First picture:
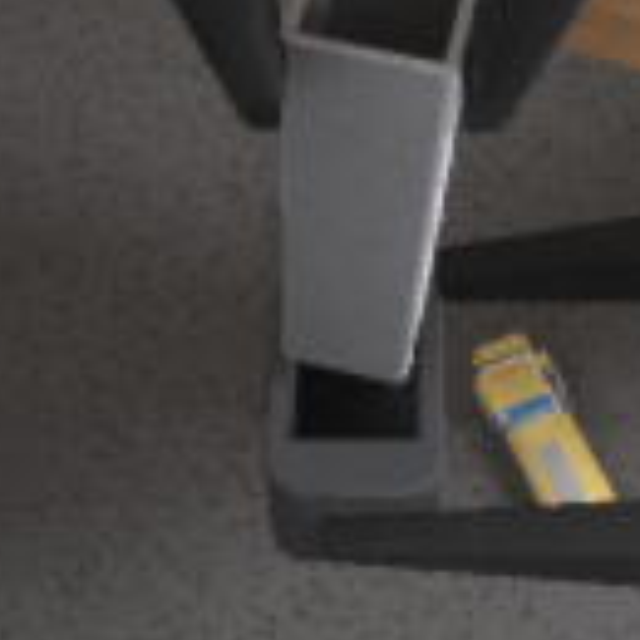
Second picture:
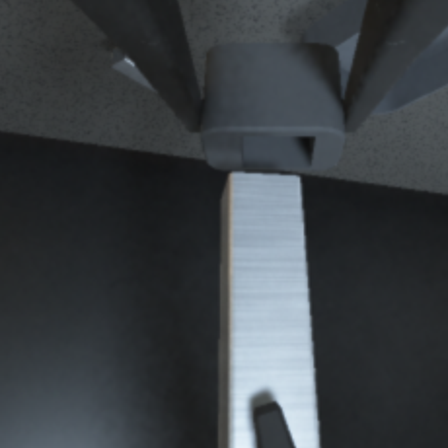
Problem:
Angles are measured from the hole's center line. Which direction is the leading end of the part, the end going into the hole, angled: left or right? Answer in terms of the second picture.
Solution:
left

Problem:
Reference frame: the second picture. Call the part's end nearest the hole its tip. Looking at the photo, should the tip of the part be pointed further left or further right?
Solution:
It should be pointed further right.

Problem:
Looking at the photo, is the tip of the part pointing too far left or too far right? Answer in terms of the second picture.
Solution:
It's pointing too far left.

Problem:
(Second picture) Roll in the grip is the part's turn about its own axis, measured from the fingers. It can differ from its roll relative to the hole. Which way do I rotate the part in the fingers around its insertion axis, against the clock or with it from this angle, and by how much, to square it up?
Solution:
Against the clock, 12°

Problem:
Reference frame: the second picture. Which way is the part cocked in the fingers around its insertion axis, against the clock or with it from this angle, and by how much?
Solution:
With the clock, 12°

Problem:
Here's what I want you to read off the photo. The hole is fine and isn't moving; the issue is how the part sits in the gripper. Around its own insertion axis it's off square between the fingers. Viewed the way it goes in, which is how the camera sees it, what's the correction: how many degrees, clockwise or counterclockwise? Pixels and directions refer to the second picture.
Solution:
12 degrees counterclockwise

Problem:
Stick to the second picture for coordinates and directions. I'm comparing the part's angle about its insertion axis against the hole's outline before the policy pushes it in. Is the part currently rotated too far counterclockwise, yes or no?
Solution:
No.

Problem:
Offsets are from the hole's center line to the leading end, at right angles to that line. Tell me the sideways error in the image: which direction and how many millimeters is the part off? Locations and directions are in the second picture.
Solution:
Left, 5.2 mm

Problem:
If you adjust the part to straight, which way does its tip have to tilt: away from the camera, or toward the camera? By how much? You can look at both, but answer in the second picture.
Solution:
Toward the camera, 2 degrees

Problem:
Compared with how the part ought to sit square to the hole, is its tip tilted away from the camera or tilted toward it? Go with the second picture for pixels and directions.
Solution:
Away from the camera
